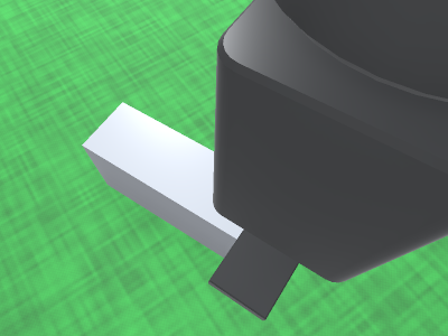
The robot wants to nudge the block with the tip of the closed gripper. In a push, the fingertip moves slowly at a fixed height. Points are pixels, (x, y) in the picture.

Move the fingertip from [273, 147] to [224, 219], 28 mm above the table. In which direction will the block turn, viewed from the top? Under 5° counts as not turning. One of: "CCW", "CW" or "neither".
CW
